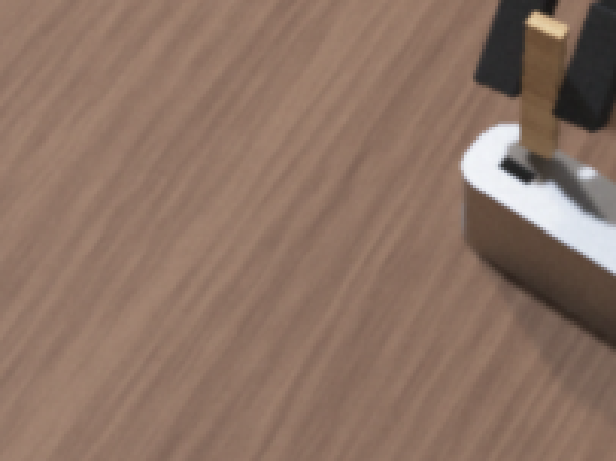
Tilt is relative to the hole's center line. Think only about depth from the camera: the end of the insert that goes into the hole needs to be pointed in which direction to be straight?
Toward the camera
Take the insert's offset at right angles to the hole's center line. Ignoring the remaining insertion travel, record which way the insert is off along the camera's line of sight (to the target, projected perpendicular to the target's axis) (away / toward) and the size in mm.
Away, 5.7 mm
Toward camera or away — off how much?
5.7 mm away from the camera.
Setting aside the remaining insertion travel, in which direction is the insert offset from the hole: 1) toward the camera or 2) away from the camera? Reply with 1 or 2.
2
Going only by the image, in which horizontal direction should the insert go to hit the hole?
Leftward
